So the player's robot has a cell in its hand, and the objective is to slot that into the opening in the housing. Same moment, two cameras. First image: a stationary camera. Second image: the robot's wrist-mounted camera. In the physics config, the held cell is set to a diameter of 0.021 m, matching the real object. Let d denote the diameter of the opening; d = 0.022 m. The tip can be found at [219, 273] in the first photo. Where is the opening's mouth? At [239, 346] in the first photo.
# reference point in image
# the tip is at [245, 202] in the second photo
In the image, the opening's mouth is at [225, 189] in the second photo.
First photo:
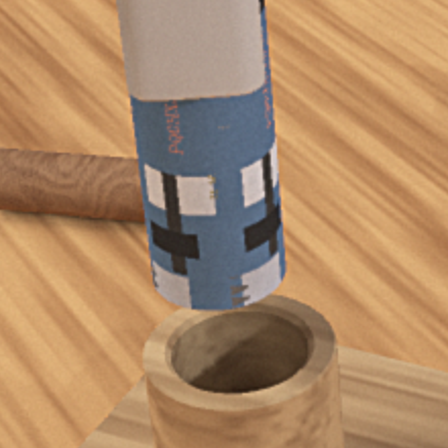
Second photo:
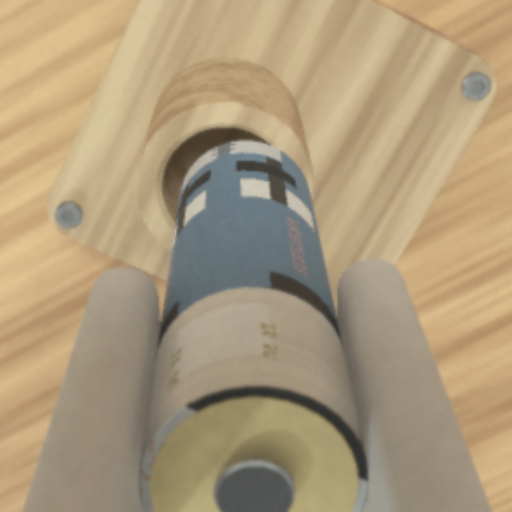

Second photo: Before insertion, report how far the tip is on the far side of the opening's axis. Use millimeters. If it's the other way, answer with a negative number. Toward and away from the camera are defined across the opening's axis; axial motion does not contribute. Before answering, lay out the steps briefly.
The second photo: tip at [245, 202], opening at [225, 189]
The first photo: tip at [219, 273], opening at [239, 346]
Let g be the gap along the axis, d the offset away from the second photo's camera, and s the offset to the right in the second photo
s ≈ 3.3 mm
In the second photo it looks 2.0 mm out along the axis: 0.36 g + 0.93 d - 0.03 s = 2.0
In the first photo it looks 11.7 mm out along the axis: 0.8 g - 0.05 d + 0.59 s = 11.7
Solving: g = 12.0 mm, d = -2.4 mm
Answer: -2.4
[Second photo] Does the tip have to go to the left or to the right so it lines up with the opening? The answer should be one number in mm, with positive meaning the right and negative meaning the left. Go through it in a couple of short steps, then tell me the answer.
Tip at [245, 202], opening at [225, 189]
Gap along the axis ≈ 12.0 mm
Pushed straight in, it lands at [244, 176]
Its miss has a component of 19.1 px to the right
Scale that way ≈ 5.8 px/mm
Offset = 19.1 / 5.8 = 3.3 mm
Answer: -3.3
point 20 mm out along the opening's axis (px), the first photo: [229, 241]
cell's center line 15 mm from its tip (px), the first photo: [211, 192]
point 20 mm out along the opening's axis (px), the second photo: [224, 235]
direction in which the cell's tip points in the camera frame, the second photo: [-0.03, -0.35, 0.94]
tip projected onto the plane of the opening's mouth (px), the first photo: [225, 335]
